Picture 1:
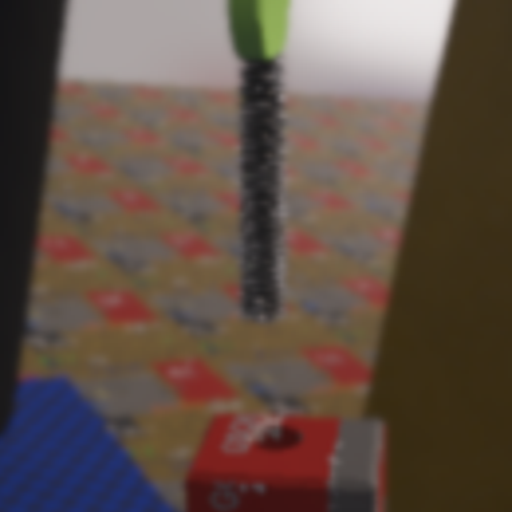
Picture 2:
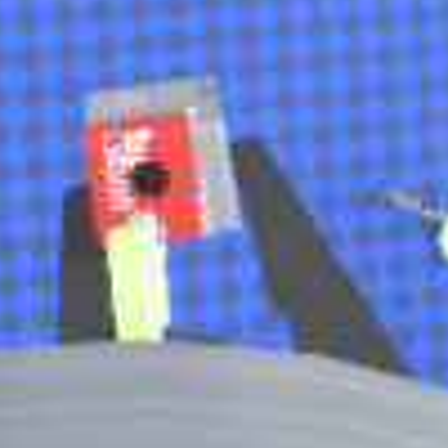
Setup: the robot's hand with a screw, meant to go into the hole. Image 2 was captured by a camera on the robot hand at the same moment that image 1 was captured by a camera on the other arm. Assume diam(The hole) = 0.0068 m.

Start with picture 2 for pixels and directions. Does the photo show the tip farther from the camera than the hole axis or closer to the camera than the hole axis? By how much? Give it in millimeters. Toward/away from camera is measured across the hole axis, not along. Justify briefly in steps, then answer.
Picture 2: tip at [143, 231], hole at [148, 180]
Picture 1: tip at [262, 315], hole at [276, 437]
Let g be the gap along the axis, d the offset away from picture 2's camera, and s the offset to the right in picture 2
s ≈ -0.8 mm
In picture 2 it looks 7.0 mm out along the axis: 0.31 g + 0.95 d + 0.01 s = 7.0
In picture 1 it looks 14.0 mm out along the axis: 0.9 g - 0.42 d - 0.13 s = 14.0
Solving: g = 16.4 mm, d = 2.0 mm
=> Farther, 2.0 mm

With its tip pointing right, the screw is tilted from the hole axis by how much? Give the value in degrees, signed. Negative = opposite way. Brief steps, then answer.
Tip at [143, 231]
30 mm back along its center line: [143, 313]
If it were straight, that would be at [142, 325]
The difference has a component of 0.5 px right
At about 8.57 px/mm, that's 0.5 / 8.57 = 0.1 mm
Its tail end leans asin(0.1 / 30) = 0° that way
=> 0
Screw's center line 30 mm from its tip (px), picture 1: [261, 62]
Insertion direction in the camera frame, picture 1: [0.02, 0.98, 0.18]
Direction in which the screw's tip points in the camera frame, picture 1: [0.00, 0.99, 0.14]
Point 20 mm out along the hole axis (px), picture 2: [148, 227]
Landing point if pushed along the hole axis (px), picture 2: [143, 192]
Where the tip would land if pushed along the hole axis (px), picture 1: [265, 444]
